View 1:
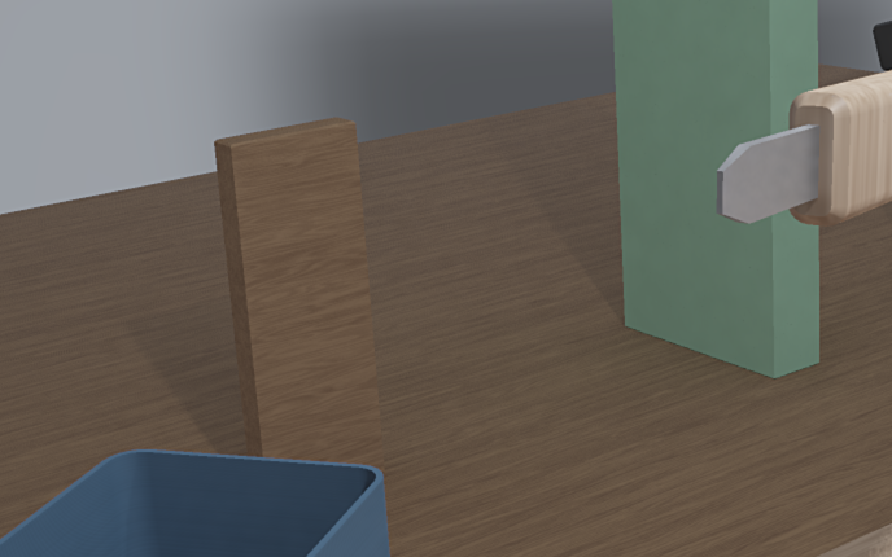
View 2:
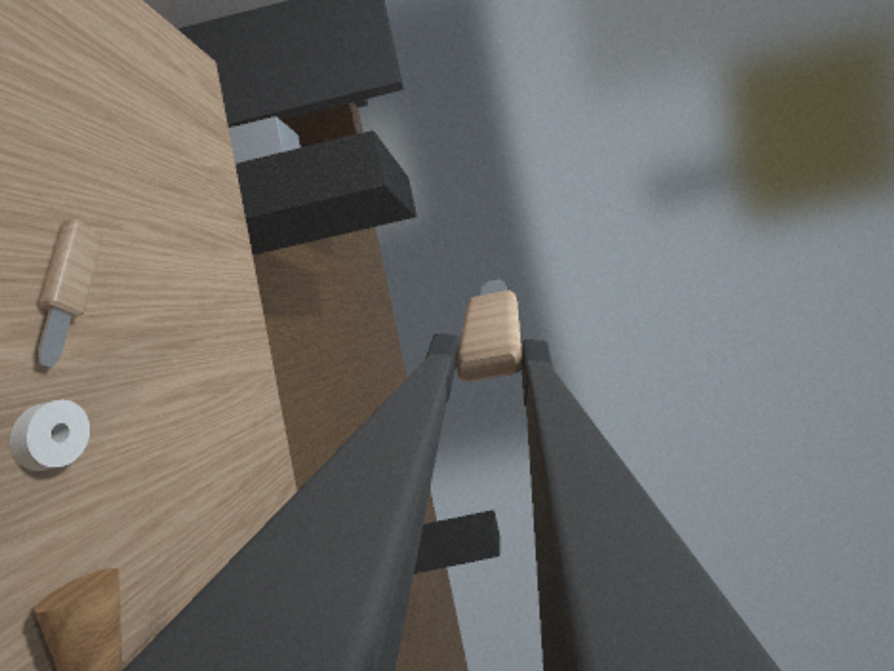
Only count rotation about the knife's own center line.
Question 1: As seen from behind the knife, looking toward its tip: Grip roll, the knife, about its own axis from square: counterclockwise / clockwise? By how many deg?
16° counterclockwise
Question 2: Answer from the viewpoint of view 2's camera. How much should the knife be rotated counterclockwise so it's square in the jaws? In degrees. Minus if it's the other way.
-16
